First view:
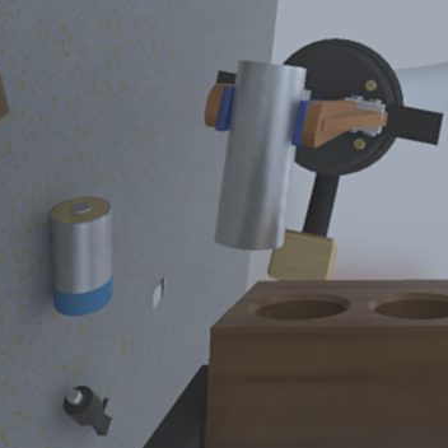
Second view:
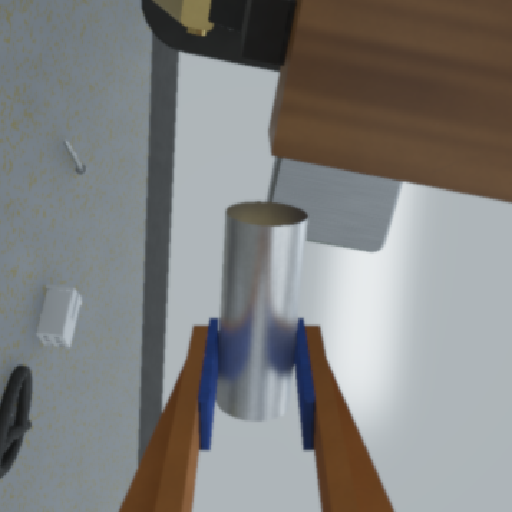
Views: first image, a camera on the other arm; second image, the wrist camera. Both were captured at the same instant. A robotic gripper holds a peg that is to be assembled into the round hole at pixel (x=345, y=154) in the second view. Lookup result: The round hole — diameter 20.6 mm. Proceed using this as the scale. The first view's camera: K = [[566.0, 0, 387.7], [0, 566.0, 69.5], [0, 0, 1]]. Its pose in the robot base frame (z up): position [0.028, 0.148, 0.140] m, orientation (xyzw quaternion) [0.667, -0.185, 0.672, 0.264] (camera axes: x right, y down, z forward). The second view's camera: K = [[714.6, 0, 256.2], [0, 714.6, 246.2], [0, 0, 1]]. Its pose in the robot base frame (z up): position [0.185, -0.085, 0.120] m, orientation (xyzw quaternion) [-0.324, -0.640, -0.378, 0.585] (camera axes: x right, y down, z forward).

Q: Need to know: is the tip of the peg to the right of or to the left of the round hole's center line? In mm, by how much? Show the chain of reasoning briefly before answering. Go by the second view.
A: Tip at [266, 213], round hole at [345, 154]
Gap along the axis ≈ 13.5 mm
Pushed straight in, it lands at [280, 144]
Its miss has a component of 65.8 px left
Scale that way ≈ 5.18 px/mm
Offset = 65.8 / 5.18 = 12.7 mm
Answer: Left, 12.7 mm

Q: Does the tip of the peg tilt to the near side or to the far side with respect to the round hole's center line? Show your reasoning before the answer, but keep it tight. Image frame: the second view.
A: Tip at [266, 213]
30 mm back along its center line: [256, 350]
If it were straight, that would be at [238, 354]
The difference has a component of 6.4 px to the far side
At about 1.86 px/mm, that's 6.4 / 1.86 = 3.4 mm
Its rear end leans asin(3.4 / 30) = 7° that way, so its tip points to the near side
Answer: Near side

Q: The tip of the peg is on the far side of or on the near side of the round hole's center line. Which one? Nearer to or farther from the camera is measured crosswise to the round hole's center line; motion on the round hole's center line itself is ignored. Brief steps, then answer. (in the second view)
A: Tip at [266, 213], round hole at [345, 154]
Gap along the axis ≈ 13.5 mm
Pushed straight in, it lands at [280, 144]
Its miss has a component of 3.1 px to the near side
Scale that way ≈ 0.49 px/mm
Offset = 3.1 / 0.49 = 6.3 mm
Answer: Near side

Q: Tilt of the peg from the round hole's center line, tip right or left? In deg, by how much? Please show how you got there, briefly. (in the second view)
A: Tip at [266, 213]
30 mm back along its center line: [256, 350]
If it were straight, that would be at [238, 354]
The difference has a component of 16.8 px right
At about 4.84 px/mm, that's 16.8 / 4.84 = 3.5 mm
Its rear end leans asin(3.5 / 30) = 7° that way, so its tip points left
Answer: Left, 7 degrees

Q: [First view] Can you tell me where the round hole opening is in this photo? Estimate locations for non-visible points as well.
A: [300, 305]

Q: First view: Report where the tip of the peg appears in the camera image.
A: [249, 240]

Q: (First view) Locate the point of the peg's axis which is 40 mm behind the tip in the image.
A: [271, 73]

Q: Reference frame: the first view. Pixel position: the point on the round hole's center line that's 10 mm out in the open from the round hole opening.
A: [301, 259]

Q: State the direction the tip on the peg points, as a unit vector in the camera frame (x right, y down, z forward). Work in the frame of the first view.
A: [-0.12, 0.99, -0.05]

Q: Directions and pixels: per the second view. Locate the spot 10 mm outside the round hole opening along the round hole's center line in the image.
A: [334, 203]

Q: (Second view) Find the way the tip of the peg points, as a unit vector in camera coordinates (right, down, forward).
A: [0.07, -0.94, -0.34]

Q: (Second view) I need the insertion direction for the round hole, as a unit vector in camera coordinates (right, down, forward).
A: [0.19, -0.95, -0.24]

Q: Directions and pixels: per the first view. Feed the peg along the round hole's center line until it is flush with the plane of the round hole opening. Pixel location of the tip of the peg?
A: [247, 300]

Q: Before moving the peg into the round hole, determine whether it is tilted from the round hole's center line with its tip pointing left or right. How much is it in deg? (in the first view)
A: Left, 6 degrees

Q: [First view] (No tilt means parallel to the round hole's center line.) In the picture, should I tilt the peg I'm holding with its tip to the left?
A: No
